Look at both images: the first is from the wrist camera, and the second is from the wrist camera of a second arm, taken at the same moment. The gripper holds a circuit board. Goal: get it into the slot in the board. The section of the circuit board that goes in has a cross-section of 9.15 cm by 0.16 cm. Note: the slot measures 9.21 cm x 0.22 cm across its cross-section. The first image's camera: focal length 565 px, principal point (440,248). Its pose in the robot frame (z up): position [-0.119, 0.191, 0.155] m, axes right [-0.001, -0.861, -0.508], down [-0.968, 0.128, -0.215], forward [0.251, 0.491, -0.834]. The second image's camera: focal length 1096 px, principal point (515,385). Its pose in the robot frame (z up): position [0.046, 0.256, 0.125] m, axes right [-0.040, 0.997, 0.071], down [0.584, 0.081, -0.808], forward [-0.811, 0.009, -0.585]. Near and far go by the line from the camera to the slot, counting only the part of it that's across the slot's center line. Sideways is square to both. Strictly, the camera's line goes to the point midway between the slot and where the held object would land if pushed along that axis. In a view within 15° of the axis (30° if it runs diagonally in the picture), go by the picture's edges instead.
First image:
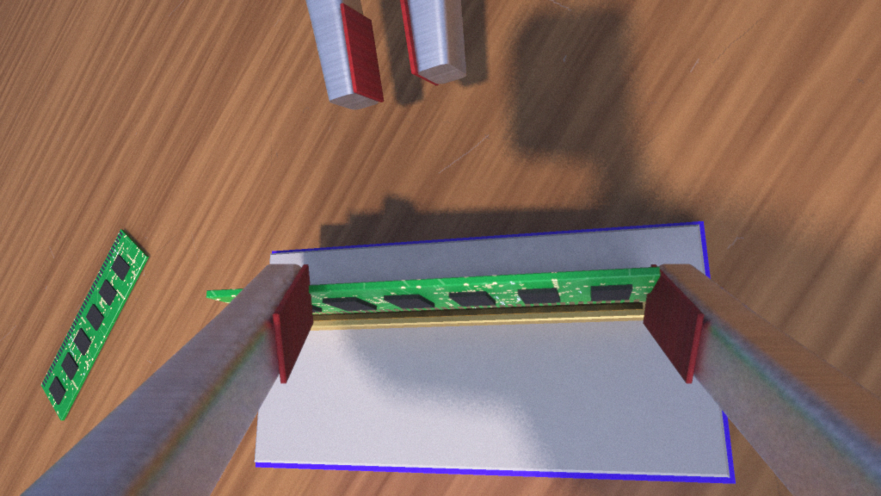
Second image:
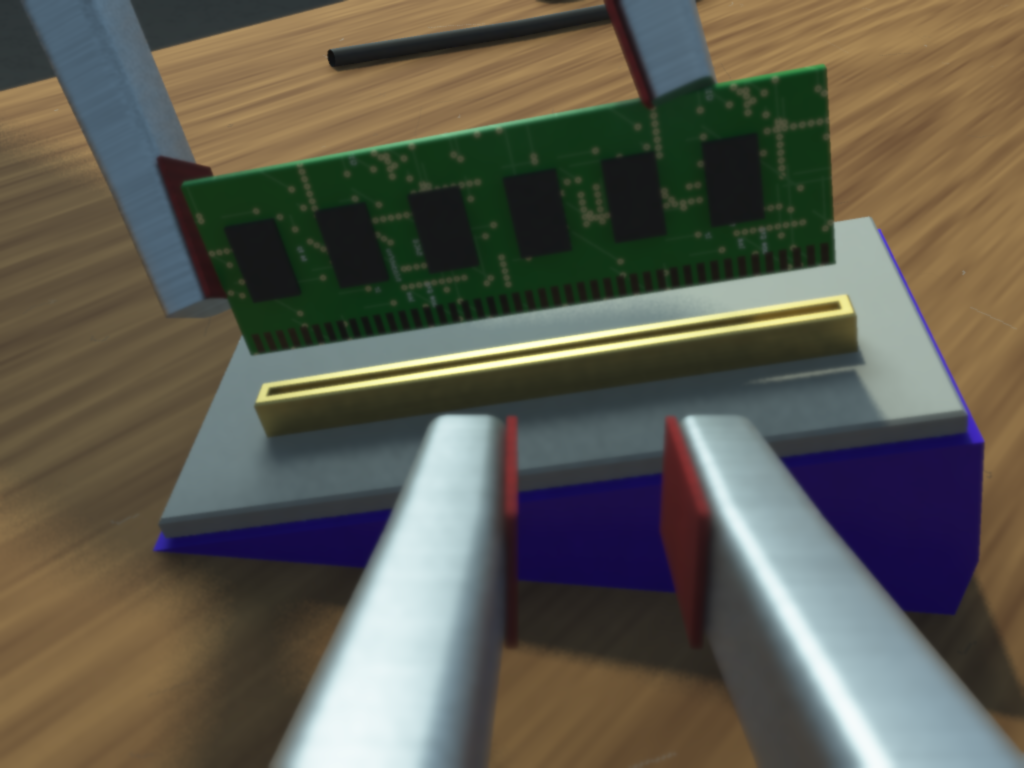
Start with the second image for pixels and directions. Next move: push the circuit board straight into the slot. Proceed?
Yes. It's lined up and straight, so slide it straight in.
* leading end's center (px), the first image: (447,306)
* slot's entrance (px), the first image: (454,311)
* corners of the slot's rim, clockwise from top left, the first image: (297,313), (635,299), (635,309), (297,321)
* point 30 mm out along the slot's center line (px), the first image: (421,291)
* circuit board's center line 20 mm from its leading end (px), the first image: (424,292)
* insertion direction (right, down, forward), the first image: [0.25, 0.24, 0.94]
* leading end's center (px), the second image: (531,309)
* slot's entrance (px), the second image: (542,350)
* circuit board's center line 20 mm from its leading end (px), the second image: (504,193)
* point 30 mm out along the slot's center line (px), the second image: (502,178)
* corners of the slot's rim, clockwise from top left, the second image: (279,386), (827,302), (829,310), (276,394)
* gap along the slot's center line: 7.8 mm
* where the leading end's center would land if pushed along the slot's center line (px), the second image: (541,351)
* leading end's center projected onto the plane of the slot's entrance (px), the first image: (454,310)
